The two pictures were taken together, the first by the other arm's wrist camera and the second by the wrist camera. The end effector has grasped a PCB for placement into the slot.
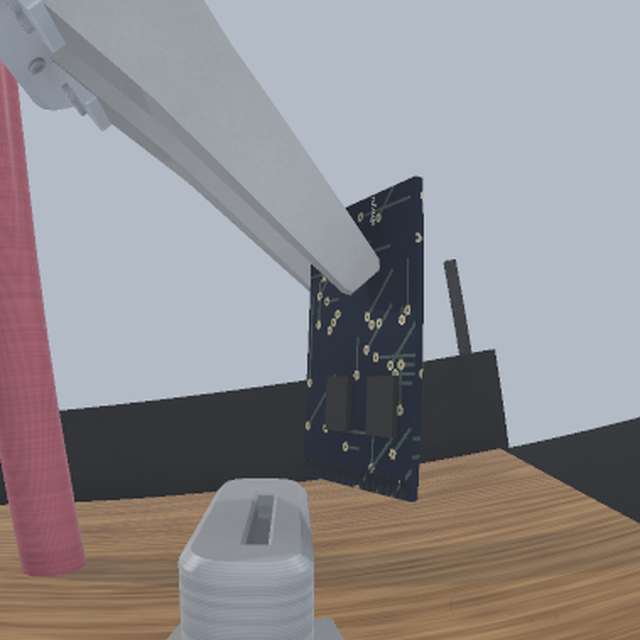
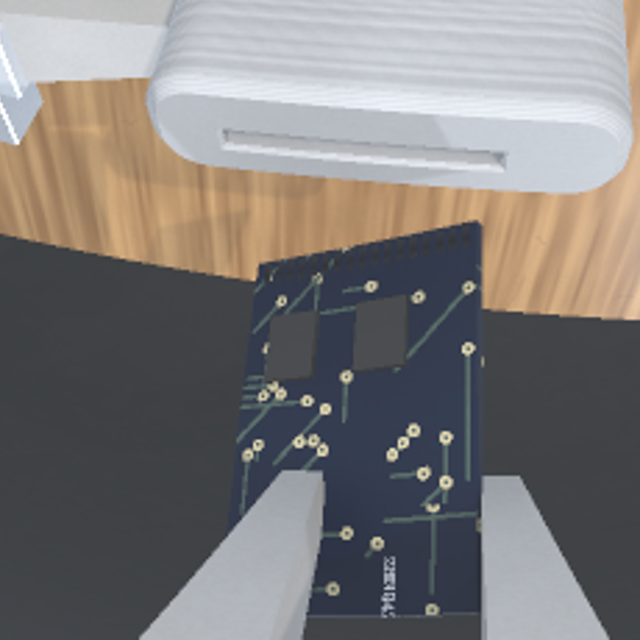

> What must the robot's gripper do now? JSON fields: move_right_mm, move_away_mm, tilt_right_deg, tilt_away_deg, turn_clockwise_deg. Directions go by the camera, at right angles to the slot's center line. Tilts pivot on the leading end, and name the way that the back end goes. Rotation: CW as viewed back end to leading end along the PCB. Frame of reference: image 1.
{"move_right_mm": -16.3, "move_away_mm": -1.0, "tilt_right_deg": -2, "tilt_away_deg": -3, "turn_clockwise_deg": 27}
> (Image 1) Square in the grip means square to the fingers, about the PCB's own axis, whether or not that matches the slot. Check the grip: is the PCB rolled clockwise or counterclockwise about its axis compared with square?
Counterclockwise
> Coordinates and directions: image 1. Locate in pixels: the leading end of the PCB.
[352, 486]
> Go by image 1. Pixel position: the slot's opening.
[262, 513]
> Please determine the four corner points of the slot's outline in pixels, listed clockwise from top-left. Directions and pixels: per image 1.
[258, 492], [274, 492], [267, 543], [244, 543]
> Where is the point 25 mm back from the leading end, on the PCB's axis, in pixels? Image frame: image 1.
[358, 350]
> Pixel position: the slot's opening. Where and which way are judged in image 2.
[360, 152]
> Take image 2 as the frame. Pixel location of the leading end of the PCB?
[365, 245]
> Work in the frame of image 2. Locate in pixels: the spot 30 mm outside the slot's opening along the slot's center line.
[330, 356]
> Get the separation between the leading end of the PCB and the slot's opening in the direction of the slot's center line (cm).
0.49
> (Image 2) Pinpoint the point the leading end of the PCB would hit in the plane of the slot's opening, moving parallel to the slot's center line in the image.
[368, 217]
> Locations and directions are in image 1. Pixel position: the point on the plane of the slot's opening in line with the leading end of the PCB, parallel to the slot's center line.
[352, 512]
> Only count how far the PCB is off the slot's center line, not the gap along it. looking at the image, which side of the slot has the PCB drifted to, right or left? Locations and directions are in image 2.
right
